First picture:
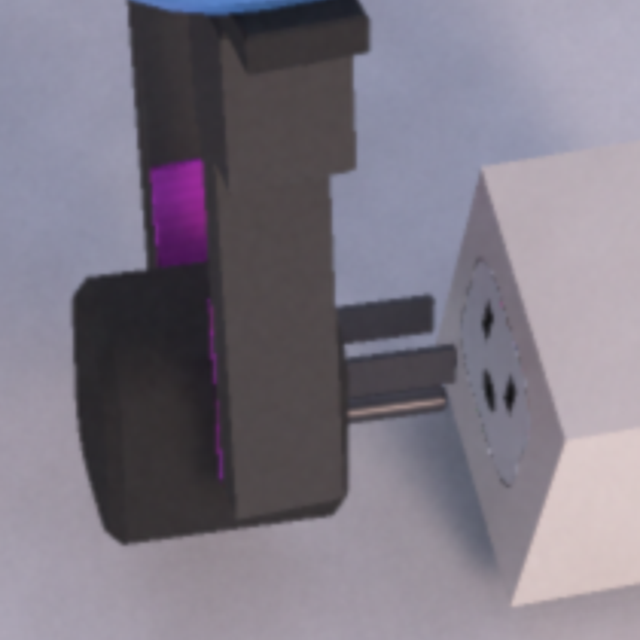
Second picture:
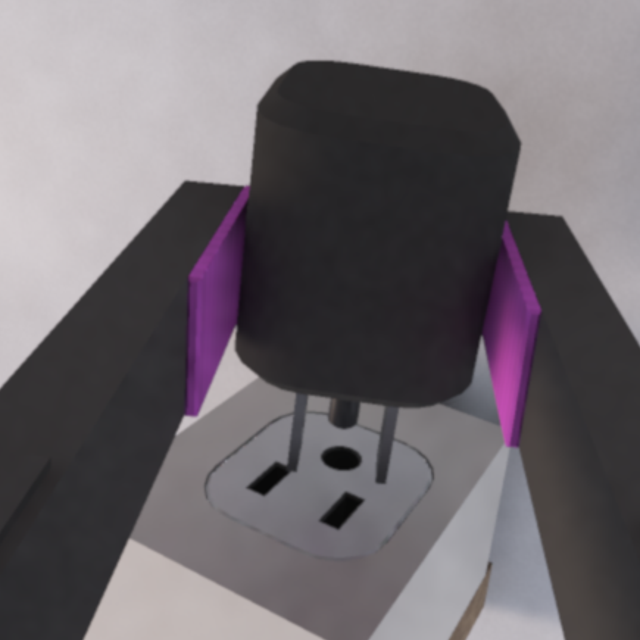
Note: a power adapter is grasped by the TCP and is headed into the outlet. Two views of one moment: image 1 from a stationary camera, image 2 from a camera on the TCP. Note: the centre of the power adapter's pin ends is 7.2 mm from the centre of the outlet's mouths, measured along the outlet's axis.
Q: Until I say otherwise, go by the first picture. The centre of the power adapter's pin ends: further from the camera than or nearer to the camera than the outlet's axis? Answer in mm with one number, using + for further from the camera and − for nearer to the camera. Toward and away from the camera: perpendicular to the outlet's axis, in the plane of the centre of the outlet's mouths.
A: 0.6
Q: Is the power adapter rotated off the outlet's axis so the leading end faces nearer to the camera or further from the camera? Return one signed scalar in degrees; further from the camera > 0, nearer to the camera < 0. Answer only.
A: -1
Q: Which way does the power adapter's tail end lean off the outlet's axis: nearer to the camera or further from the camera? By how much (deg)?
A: 1° further
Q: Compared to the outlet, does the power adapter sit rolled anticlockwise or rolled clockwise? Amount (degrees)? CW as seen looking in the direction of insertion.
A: 26° anticlockwise
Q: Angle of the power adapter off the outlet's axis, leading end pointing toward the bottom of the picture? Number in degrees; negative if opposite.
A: 2
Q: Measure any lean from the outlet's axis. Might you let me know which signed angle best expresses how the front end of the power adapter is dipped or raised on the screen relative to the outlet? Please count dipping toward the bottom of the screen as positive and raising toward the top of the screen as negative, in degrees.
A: +2°
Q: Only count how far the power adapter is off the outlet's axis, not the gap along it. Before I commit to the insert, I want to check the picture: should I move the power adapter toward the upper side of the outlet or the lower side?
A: Move it toward the lower side in the picture.
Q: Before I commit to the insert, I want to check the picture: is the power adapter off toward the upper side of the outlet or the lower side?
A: It's off toward the upper side in the picture.
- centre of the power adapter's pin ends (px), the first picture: x=444, y=365
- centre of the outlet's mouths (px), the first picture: x=494, y=373
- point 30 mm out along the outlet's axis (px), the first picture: x=301, y=406
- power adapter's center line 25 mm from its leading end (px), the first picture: x=282, y=386
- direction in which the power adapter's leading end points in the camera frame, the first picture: [0.99, -0.12, 0.10]
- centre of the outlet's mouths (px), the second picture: x=323, y=476
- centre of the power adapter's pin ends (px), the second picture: x=339, y=444
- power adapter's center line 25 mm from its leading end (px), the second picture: x=362, y=296
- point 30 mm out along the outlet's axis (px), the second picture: x=341, y=301
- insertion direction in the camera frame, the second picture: [-0.11, 0.94, 0.33]
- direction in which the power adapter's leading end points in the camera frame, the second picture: [-0.14, 0.93, 0.35]
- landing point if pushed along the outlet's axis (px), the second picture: x=335, y=484
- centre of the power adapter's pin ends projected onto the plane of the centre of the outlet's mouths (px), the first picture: x=490, y=357
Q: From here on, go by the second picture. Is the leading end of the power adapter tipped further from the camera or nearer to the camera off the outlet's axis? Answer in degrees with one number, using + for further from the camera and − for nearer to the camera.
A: 1
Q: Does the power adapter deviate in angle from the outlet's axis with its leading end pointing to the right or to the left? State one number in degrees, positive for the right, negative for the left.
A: -2
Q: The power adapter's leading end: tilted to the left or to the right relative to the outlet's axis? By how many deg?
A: 2° left
